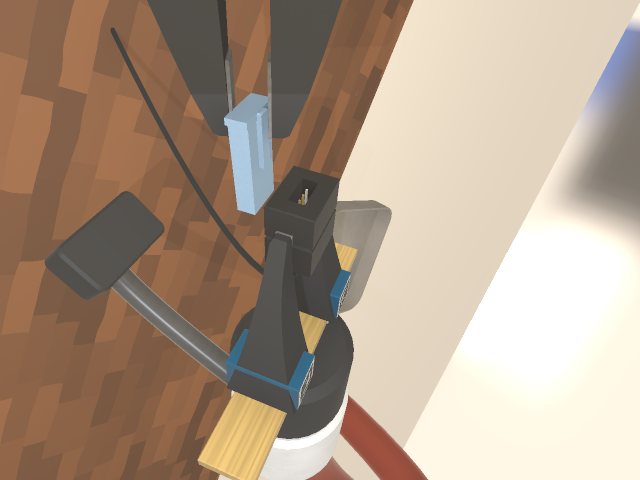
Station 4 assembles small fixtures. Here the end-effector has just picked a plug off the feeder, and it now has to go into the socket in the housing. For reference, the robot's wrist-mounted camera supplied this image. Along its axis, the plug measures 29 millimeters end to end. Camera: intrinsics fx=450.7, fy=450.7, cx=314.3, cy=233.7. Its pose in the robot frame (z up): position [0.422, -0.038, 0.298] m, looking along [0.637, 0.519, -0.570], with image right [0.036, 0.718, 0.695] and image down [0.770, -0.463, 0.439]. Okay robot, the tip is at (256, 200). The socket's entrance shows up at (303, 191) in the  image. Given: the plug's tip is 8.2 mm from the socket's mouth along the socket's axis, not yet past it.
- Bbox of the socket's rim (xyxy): [287, 178, 318, 205]
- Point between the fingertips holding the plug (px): (252, 132)
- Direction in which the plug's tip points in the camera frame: [-0.03, 0.71, 0.70]
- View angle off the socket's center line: 50°
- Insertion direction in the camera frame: [-0.06, 0.70, 0.71]
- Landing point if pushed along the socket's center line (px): (257, 221)
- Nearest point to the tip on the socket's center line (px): (304, 171)

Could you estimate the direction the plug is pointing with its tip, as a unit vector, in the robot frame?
[0.99, 0.01, -0.11]

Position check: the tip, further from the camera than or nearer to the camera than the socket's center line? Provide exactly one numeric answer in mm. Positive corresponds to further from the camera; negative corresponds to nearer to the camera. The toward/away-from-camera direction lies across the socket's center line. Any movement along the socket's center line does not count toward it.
-14.2

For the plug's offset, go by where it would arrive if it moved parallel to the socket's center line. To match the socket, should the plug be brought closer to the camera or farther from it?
Farther

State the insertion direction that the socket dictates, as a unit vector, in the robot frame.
[0.99, 0.00, -0.14]

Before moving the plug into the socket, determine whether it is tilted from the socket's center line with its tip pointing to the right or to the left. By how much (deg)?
Right, 2°

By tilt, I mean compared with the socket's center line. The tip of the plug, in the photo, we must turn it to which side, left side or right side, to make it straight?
left

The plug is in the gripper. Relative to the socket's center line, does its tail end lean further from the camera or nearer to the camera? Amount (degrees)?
Further, 1°

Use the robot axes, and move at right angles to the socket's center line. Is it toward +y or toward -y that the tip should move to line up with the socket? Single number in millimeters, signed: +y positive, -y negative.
20.2

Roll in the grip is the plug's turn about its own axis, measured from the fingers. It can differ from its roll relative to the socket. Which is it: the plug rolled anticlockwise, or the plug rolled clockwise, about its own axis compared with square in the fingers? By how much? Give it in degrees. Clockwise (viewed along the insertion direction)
Clockwise, 23°

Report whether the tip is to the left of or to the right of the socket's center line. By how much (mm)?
Left, 14.3 mm

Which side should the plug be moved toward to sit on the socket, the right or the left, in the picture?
right

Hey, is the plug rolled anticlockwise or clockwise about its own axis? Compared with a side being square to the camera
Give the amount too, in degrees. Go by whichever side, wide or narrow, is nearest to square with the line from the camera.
Clockwise, 30°

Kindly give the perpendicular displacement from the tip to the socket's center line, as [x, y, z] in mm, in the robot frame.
[-0.2, 20.2, -1.2]
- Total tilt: 2°
